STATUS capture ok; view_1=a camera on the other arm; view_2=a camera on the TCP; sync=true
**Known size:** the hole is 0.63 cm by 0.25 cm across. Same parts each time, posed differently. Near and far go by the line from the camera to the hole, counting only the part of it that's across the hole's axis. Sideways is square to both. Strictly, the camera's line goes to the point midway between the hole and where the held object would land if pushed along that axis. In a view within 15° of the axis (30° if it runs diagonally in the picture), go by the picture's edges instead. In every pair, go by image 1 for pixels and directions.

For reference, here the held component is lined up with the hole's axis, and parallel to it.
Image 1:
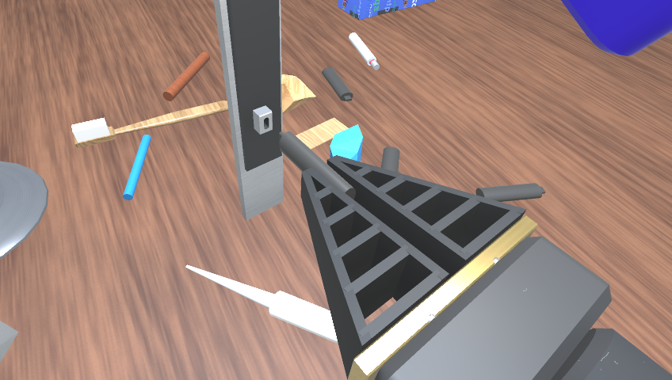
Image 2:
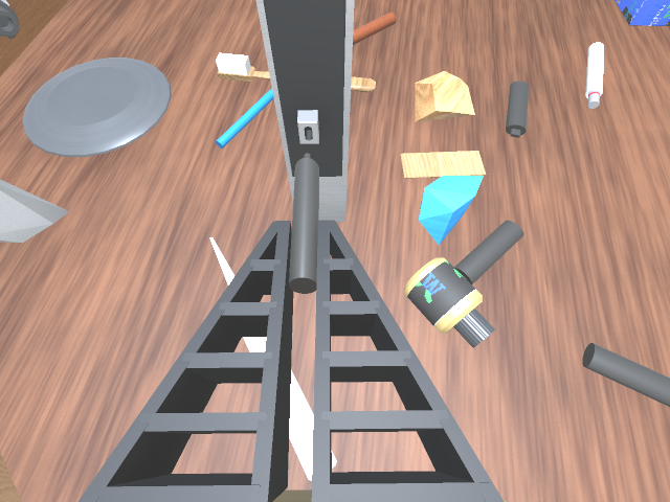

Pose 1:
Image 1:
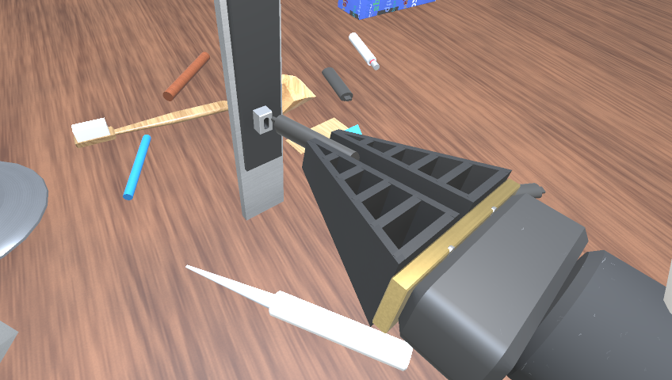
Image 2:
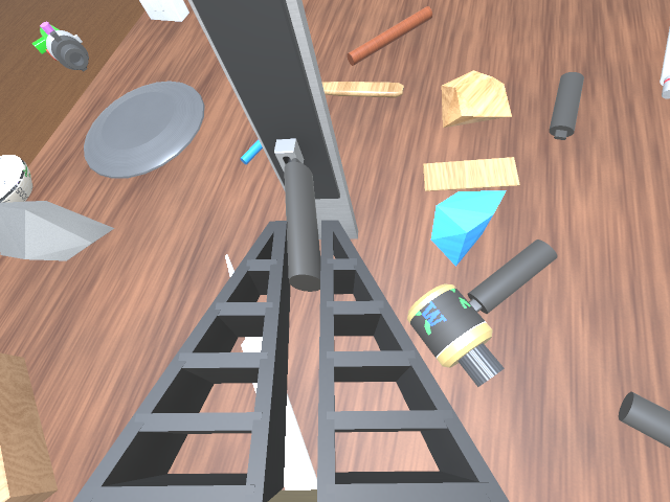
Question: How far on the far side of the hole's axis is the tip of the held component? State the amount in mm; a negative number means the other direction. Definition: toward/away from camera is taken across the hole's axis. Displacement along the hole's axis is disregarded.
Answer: 1.9

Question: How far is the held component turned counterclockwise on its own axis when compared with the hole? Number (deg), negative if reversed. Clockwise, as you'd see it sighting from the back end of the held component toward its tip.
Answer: 22

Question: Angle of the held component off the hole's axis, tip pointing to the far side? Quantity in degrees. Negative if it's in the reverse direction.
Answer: -4

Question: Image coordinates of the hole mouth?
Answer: [266, 123]

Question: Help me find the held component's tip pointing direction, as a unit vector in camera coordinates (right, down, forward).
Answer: [-0.78, -0.45, 0.44]

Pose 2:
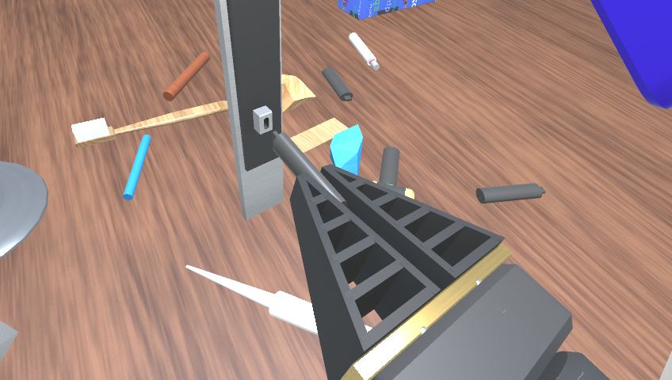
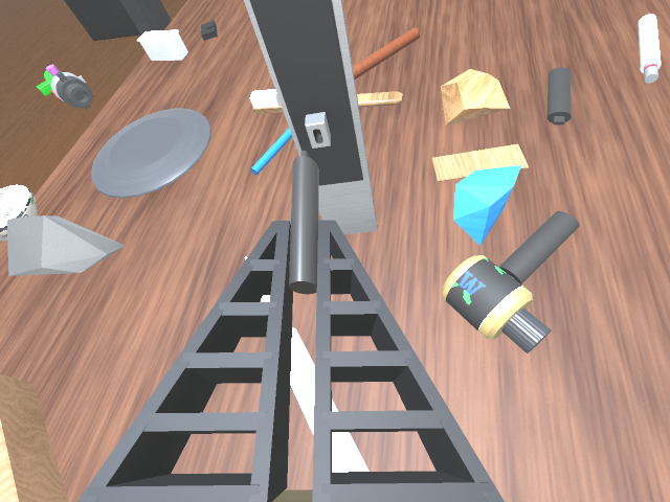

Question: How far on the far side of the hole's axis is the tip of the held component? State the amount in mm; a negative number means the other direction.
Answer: -3.6

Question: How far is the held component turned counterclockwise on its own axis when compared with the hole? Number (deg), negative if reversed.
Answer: 2

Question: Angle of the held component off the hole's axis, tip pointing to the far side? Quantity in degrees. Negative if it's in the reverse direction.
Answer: -8

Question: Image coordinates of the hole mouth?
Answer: [266, 123]

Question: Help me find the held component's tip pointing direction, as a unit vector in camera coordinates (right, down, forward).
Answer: [-0.61, -0.69, 0.38]

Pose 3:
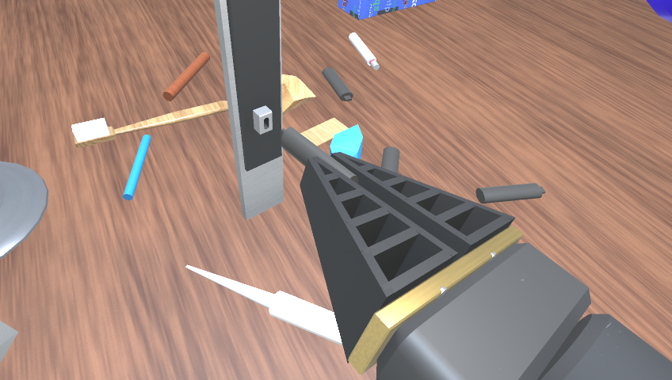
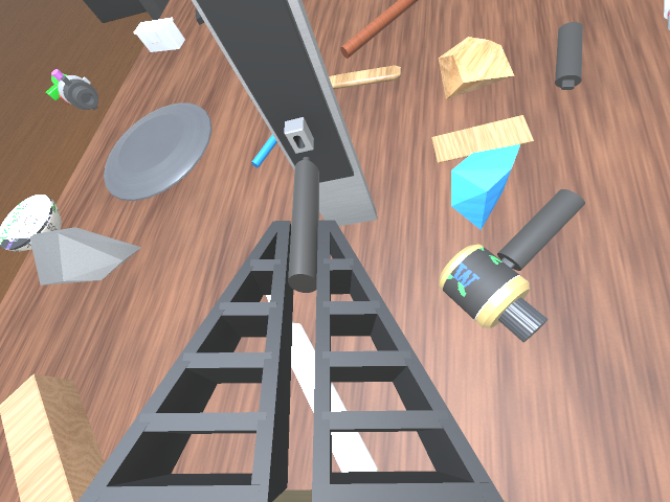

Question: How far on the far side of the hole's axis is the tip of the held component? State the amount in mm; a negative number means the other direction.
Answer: 2.9

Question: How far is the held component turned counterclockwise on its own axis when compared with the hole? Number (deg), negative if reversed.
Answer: -7

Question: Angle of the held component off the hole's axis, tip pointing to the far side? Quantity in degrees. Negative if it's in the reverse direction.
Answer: 2

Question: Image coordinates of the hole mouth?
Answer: [266, 123]

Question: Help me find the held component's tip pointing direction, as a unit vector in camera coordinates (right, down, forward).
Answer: [-0.65, -0.53, 0.54]

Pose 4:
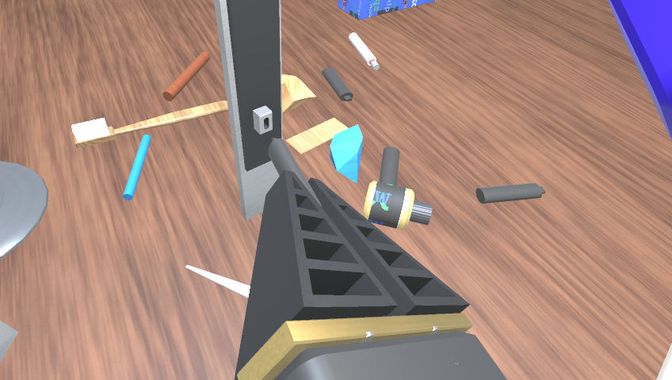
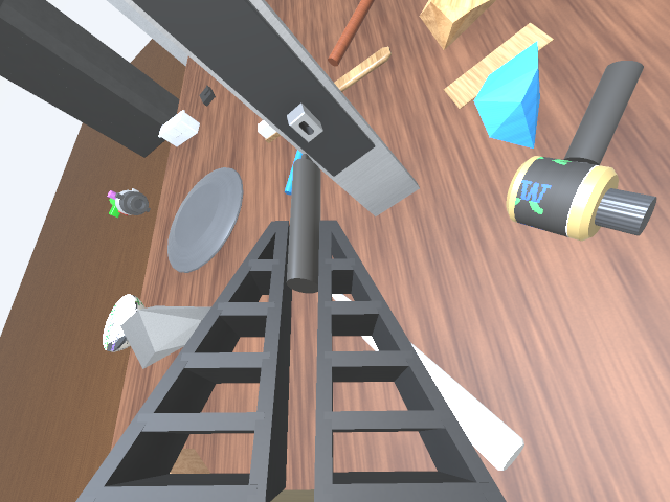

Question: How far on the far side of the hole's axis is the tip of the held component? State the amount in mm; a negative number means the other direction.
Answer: -0.5

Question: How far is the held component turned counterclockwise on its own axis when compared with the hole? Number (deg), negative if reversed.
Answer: -8

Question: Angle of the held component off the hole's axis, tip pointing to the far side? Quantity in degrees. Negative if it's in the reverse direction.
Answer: 9

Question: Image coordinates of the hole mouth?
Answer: [266, 123]

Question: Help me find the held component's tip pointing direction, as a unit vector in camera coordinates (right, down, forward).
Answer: [-0.42, -0.67, 0.62]
